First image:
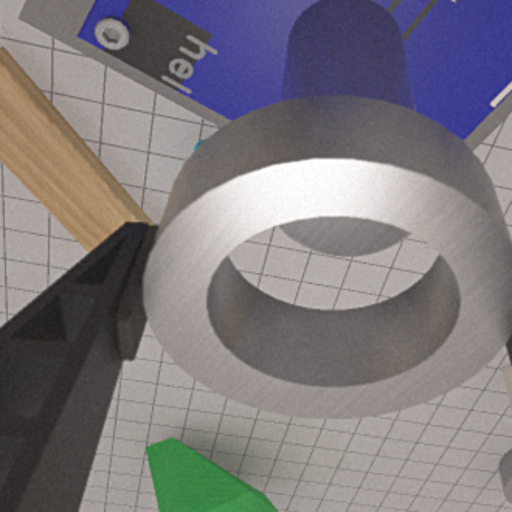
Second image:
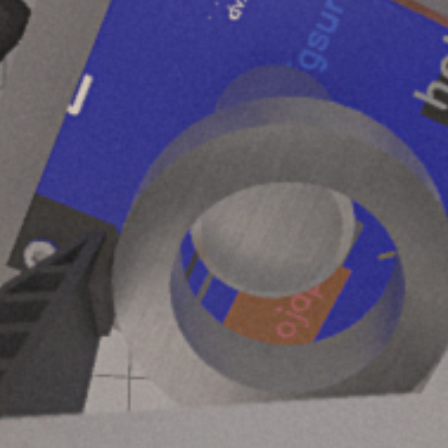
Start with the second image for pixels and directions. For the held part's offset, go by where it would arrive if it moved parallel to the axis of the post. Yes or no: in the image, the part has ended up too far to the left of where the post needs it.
No
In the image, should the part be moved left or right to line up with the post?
Left
